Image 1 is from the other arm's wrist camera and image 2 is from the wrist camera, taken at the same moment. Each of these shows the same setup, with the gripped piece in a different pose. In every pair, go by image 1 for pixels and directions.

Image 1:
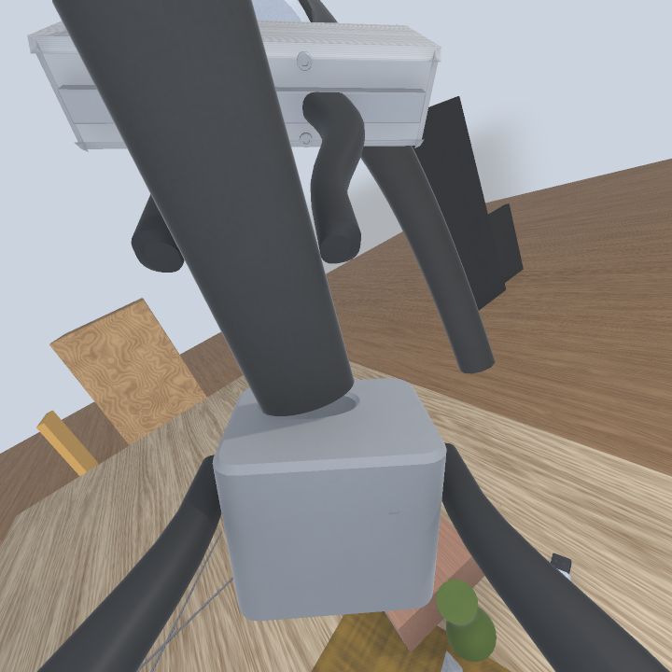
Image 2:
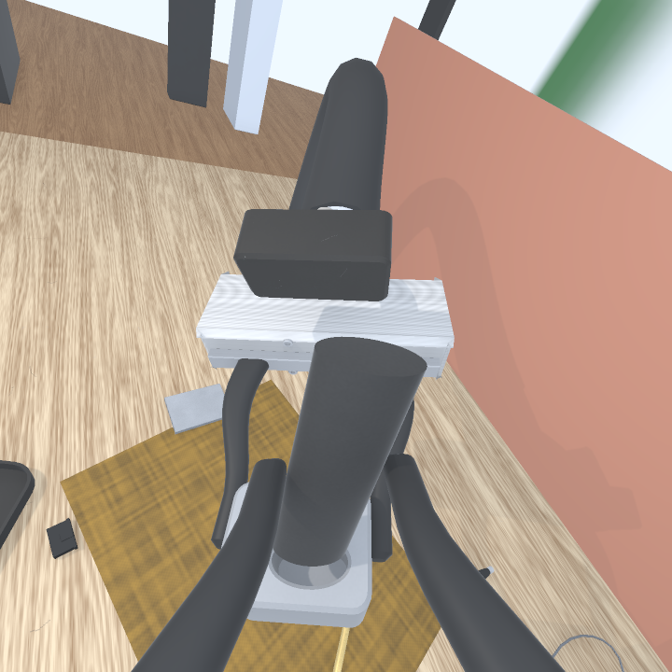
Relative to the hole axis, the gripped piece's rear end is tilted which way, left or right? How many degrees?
Left, 12.9 deg
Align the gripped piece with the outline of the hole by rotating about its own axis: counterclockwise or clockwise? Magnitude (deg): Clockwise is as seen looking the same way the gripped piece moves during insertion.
Clockwise, 5.3 deg
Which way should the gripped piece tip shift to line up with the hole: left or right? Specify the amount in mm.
0 mm
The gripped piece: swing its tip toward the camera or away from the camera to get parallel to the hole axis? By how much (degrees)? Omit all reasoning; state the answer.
Toward, 14.2 deg
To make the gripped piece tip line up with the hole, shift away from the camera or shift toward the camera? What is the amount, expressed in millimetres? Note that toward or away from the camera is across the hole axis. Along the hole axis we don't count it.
Away, 3 mm

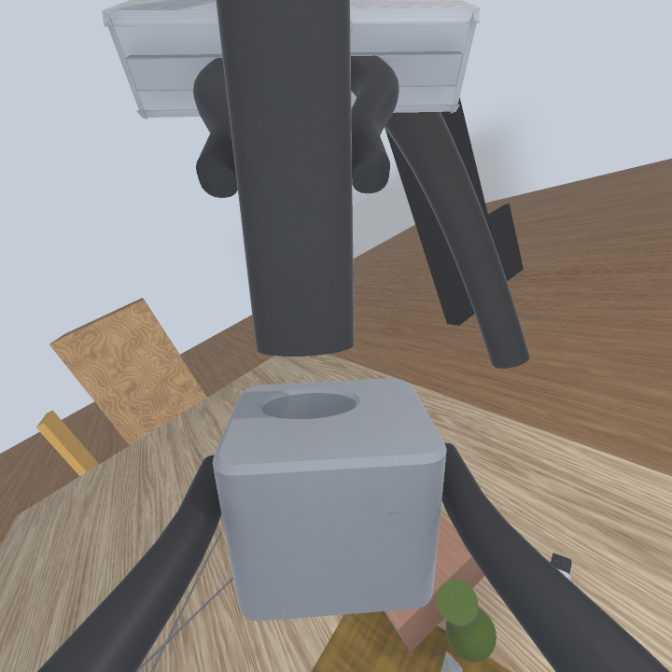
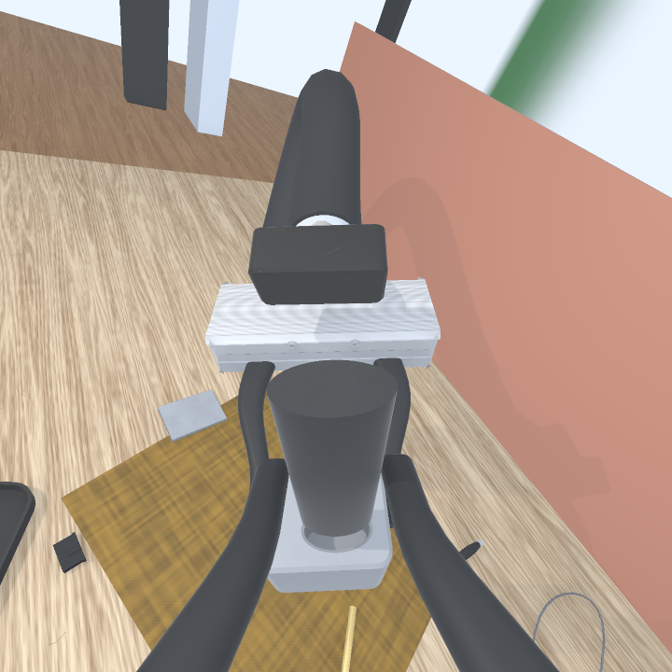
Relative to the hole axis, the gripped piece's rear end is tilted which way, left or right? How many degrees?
0.0 deg
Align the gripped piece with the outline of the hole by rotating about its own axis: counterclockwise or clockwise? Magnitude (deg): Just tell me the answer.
0.0 deg
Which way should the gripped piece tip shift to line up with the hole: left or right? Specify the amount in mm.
0 mm
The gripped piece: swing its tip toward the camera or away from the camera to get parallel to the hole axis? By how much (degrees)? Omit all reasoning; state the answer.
0.0 deg
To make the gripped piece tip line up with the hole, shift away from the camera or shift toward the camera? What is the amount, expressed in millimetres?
0 mm

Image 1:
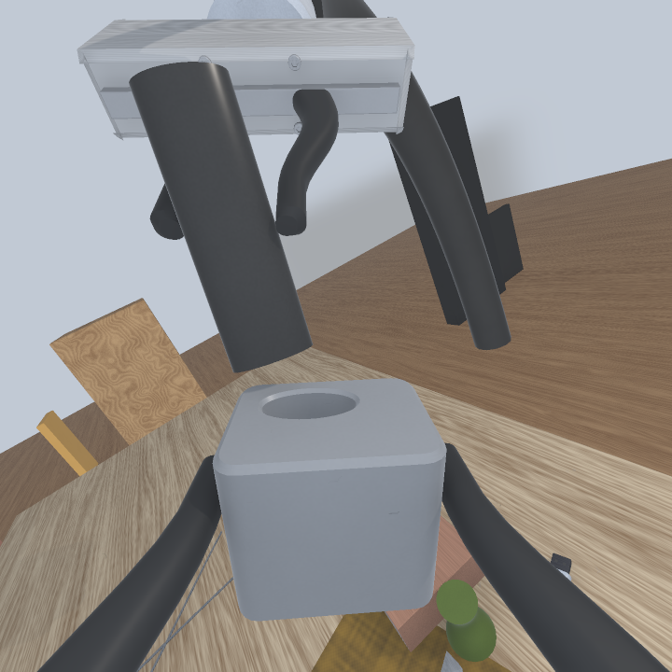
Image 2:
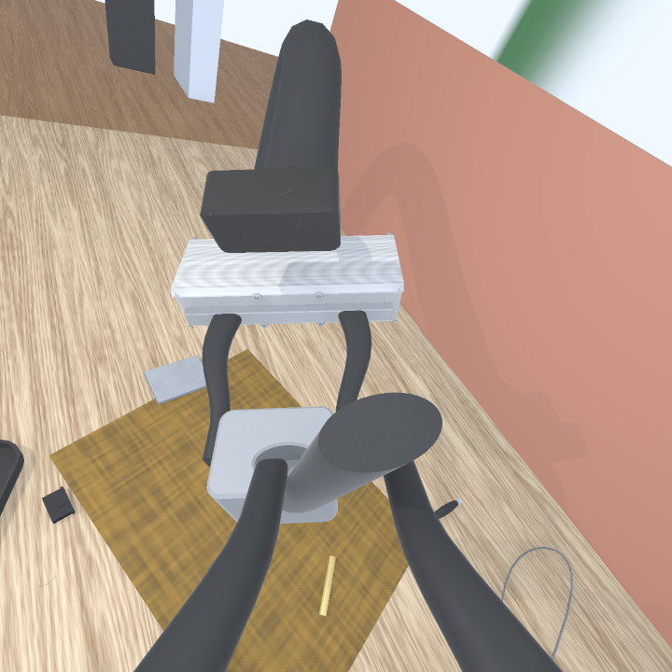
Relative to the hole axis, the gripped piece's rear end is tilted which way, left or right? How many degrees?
Left, 13.0 deg
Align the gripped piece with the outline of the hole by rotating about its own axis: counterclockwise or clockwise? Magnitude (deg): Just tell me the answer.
Clockwise, 17.9 deg
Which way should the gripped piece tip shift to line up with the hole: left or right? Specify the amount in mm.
Right, 8 mm
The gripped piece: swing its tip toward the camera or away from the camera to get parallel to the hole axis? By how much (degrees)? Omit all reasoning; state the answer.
Away, 10.3 deg
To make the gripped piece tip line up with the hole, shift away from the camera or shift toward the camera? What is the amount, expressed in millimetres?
Toward, 14 mm
